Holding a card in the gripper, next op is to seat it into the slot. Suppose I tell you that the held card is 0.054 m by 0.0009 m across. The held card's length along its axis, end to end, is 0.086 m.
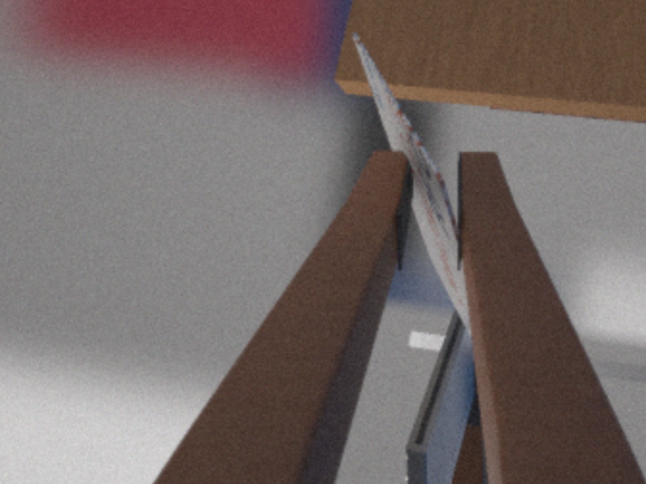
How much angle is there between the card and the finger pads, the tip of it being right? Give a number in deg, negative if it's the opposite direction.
11

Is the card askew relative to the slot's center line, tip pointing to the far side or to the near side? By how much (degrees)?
Far side, 17 degrees

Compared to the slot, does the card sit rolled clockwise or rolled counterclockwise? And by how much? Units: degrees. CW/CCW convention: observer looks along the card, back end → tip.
Counterclockwise, 35 degrees

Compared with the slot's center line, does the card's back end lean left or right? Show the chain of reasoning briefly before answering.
Tip at (464, 322)
50 mm back along its center line: (428, 211)
If it were straight, that would be at (466, 169)
The difference has a component of 37.4 px left
At about 4.1 px/mm, that's 37.4 / 4.1 = 9.1 mm
Its back end leans asin(9.1 / 50) = 10° that way, so its tip points right
So: Left

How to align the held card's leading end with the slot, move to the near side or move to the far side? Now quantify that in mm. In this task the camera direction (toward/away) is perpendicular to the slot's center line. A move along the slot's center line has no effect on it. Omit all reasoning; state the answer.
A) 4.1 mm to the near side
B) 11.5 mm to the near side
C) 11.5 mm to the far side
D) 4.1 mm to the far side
A

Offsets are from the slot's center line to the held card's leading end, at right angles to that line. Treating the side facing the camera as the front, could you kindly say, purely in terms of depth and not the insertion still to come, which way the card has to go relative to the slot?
Toward the front

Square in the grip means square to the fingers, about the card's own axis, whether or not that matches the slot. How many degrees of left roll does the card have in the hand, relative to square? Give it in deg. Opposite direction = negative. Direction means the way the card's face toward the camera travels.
-24
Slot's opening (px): (445, 361)
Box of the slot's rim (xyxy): [414, 300, 468, 443]
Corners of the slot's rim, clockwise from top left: (463, 300), (468, 301), (421, 443), (414, 441)
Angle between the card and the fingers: 67 degrees
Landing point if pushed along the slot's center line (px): (464, 351)
